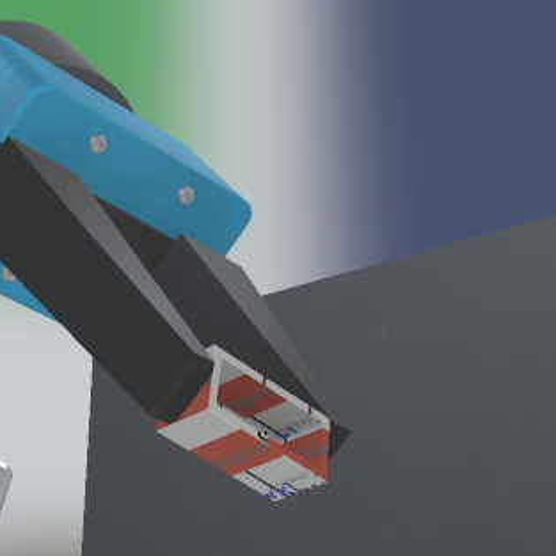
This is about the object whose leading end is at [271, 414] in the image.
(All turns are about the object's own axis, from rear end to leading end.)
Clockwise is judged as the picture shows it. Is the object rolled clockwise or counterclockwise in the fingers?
clockwise

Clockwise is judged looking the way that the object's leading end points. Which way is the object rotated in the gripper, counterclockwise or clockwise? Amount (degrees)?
counterclockwise, 7 degrees

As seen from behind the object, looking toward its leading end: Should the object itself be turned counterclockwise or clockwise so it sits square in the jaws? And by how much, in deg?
clockwise, 7 degrees

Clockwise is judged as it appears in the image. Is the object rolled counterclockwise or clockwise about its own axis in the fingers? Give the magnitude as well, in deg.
clockwise, 7 degrees
